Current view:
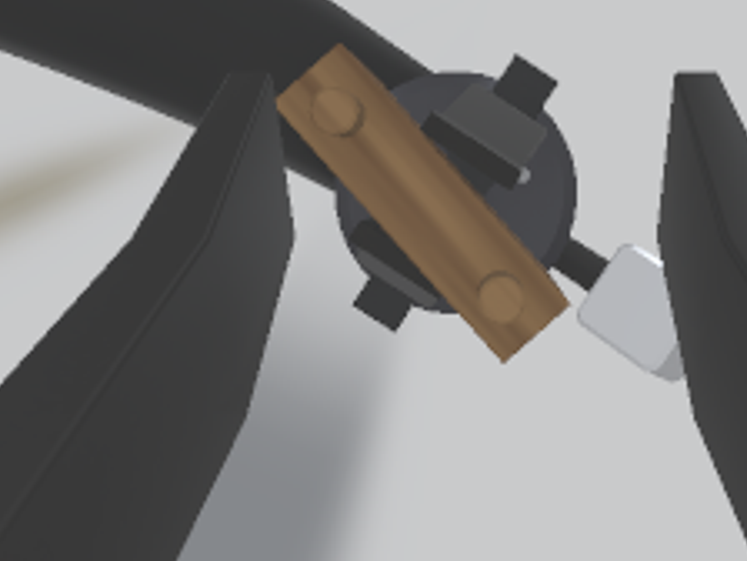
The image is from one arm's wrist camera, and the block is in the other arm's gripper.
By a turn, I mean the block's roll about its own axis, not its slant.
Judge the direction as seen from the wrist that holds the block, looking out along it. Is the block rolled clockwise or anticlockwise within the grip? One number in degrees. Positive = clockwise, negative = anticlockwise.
-15

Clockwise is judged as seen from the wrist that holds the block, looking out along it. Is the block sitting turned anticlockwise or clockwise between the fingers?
Anticlockwise

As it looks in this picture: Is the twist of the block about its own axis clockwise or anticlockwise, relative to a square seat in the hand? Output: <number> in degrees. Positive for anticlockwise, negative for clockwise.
-15
